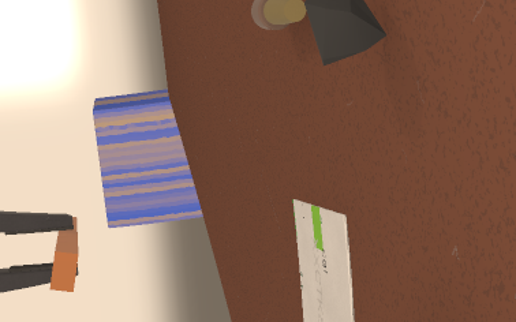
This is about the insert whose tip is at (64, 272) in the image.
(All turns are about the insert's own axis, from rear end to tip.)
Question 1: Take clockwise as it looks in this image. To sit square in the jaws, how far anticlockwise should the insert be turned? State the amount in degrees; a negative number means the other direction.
13
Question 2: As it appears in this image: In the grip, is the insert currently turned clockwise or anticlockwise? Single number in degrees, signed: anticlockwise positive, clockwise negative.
-13
